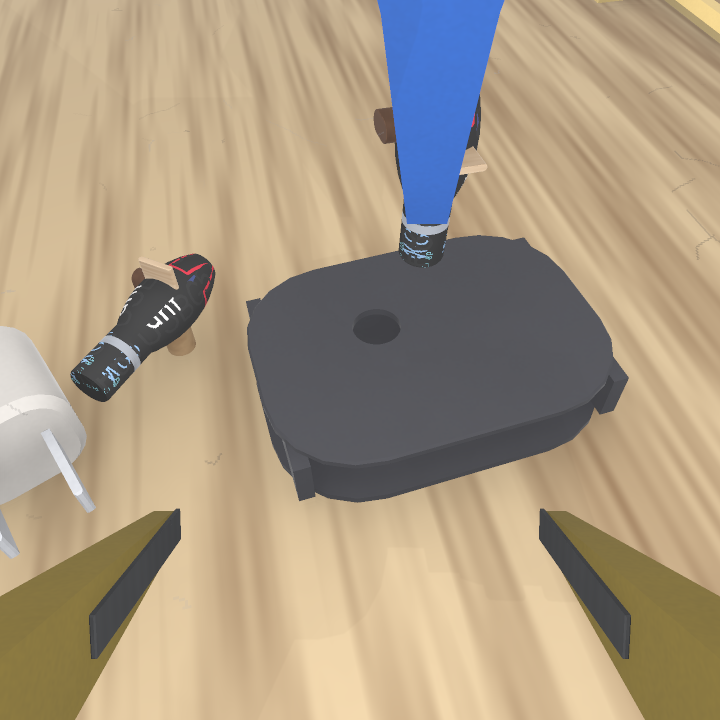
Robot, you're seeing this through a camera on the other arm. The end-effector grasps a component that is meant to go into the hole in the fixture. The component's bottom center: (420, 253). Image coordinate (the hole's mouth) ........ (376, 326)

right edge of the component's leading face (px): (442, 254)
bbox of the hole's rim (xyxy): [352, 309, 400, 344]
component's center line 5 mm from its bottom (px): (423, 231)
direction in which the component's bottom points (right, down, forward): [-0.03, 0.64, 0.77]
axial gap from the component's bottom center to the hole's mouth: 12.6 mm
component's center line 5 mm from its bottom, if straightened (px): (422, 231)
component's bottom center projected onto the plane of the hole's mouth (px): (417, 302)

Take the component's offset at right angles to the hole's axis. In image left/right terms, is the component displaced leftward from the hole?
No

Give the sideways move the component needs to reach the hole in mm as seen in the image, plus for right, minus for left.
-7.9 mm

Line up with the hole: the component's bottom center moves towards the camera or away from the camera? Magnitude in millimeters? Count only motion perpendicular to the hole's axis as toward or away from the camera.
towards, 6.8 mm

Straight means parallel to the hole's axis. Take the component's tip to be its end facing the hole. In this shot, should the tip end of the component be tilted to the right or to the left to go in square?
It should be tilted to the right.
